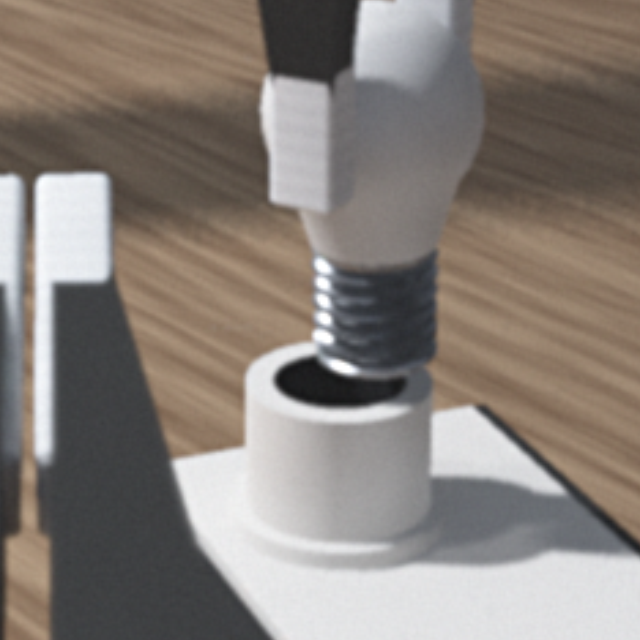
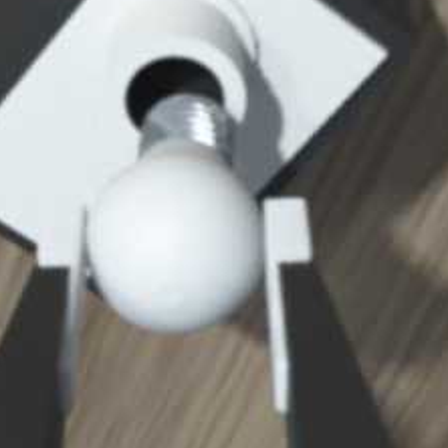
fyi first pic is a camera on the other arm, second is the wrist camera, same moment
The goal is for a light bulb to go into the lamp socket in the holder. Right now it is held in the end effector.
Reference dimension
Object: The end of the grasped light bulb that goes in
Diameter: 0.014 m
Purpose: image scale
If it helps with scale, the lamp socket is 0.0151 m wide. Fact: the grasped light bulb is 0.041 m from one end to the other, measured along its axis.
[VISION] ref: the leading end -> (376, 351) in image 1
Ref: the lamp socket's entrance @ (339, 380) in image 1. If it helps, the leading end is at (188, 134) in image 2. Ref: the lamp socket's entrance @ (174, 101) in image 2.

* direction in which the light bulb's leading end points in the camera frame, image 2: [0.05, -0.53, 0.84]
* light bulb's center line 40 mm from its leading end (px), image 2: (169, 291)

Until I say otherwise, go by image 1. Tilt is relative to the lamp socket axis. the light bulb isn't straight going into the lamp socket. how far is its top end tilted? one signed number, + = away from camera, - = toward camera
-3°

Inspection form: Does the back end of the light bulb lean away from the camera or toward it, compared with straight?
The back end leans 3° toward the camera.

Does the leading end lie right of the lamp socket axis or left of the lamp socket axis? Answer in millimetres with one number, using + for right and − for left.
+4.0

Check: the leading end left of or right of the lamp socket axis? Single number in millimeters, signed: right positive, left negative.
+4.0
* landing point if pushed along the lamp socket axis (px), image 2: (188, 122)
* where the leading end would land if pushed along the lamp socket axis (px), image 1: (375, 380)
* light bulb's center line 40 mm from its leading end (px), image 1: (371, 14)
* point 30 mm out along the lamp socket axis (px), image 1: (342, 129)

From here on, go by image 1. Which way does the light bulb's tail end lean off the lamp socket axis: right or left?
left

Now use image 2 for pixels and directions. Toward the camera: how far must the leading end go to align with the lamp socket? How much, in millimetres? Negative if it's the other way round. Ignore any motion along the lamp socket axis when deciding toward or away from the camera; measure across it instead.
+3.5

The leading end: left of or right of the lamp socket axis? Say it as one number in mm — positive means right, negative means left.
+2.0

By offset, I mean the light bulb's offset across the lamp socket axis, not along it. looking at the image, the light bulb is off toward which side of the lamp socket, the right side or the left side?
the right side
